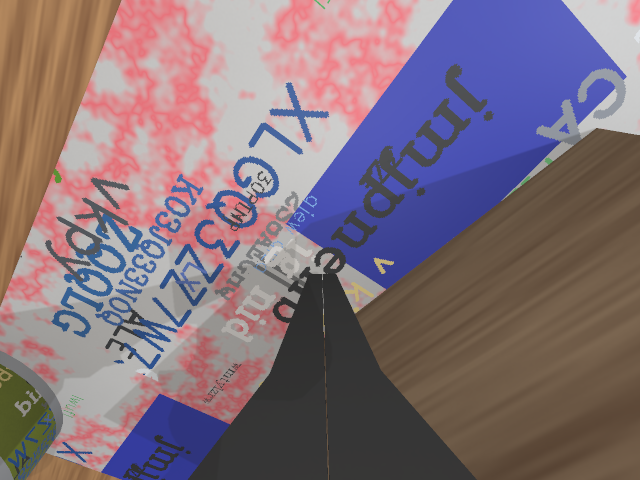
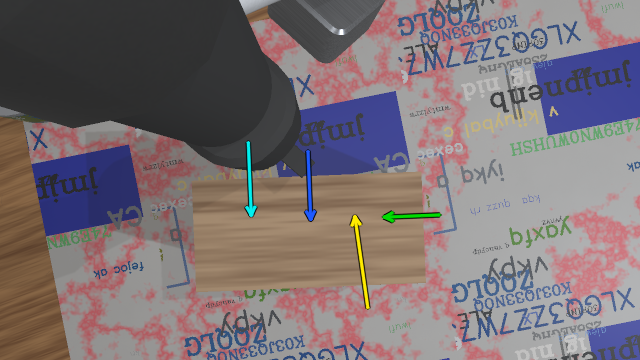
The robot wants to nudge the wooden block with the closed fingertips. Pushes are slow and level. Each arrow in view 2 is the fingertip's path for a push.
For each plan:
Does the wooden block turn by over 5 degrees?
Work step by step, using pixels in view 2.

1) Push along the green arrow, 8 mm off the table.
Center of mass: (310, 223)
Path: (439, 214) to (384, 217)
Looking along the push, its line passes 1 mm left of the center of mass.
That leaves almost no lever to turn it.
Answer: No.
